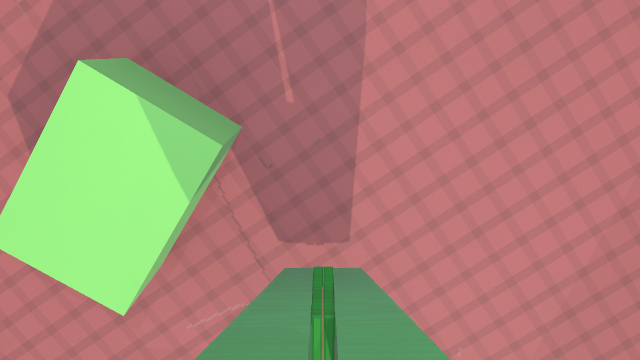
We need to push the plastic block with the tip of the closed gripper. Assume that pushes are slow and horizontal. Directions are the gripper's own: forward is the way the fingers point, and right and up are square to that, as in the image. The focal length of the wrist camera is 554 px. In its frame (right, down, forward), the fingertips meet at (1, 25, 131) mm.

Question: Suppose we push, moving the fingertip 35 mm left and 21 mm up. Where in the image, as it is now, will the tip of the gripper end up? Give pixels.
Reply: (168, 201)

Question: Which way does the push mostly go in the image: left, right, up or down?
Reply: left

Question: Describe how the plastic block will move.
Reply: It slides along with almost no turn.

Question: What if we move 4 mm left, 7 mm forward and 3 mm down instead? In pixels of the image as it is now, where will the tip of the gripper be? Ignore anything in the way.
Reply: (306, 288)

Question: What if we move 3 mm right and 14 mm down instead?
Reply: (334, 341)

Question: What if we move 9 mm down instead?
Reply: (323, 320)

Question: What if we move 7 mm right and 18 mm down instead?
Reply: (353, 356)
